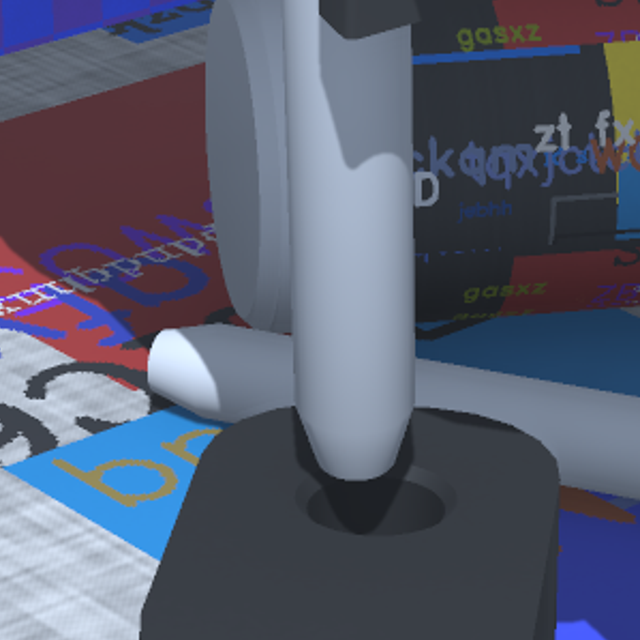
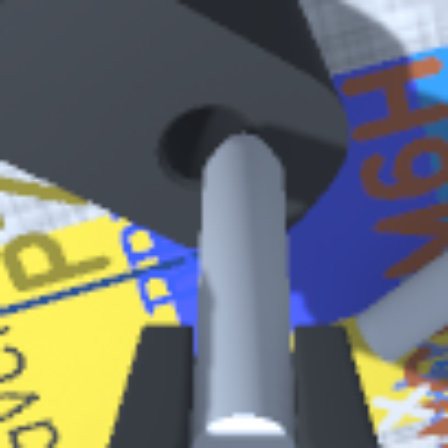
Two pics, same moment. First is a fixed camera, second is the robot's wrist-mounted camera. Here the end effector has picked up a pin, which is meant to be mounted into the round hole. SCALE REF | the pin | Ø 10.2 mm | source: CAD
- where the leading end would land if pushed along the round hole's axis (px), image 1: (356,475)
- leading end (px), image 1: (356,456)
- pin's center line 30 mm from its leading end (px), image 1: (349,160)
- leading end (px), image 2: (243,156)

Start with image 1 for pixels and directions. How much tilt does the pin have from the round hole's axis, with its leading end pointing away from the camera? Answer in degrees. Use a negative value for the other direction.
+10.8

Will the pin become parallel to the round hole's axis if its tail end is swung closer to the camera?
no

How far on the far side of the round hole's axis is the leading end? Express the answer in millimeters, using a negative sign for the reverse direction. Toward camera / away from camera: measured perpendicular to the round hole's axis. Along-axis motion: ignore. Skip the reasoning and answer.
+4.1

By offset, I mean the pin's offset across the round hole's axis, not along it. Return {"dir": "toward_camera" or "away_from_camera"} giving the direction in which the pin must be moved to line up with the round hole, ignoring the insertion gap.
{"dir": "toward_camera"}
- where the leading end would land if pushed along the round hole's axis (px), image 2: (241,148)

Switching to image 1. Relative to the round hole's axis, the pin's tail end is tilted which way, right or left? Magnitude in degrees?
left, 1.3°
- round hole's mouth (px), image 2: (208,148)
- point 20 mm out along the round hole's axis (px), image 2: (230,236)
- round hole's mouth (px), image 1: (375,497)
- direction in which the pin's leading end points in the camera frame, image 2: [0.00, -0.55, 0.83]
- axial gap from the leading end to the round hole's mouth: 1.8 mm
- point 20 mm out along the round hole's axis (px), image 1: (377,280)
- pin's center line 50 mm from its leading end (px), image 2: (243,376)
